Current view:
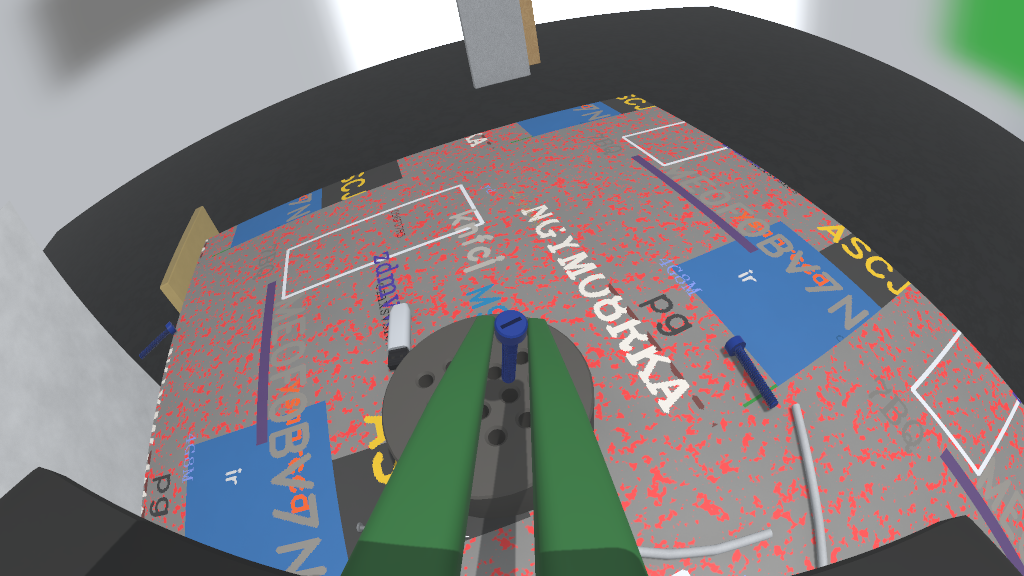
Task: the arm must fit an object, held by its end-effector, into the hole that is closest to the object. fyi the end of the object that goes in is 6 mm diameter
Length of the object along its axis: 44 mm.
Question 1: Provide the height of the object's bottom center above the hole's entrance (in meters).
0.0106 m

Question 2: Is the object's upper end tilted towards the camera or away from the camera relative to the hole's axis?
towards

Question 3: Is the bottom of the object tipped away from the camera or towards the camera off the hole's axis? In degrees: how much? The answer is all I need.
away, 12°

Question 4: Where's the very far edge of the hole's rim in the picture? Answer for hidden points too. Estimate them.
(507, 387)

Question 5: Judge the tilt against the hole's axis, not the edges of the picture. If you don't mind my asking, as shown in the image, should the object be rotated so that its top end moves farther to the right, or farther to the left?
Its top end should move 8° farther to the left.

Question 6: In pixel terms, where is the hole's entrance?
(509, 394)

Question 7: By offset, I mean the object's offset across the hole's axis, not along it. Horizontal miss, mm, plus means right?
1.6 mm

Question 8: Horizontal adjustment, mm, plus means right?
-1.6 mm

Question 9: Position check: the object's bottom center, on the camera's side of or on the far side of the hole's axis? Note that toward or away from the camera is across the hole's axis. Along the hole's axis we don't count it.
far side

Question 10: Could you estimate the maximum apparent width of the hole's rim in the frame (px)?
17 px

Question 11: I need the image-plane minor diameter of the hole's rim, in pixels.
14 px

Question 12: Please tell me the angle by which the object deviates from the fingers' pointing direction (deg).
53°

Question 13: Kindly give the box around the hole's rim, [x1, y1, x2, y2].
[501, 386, 517, 401]

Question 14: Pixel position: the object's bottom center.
(508, 377)
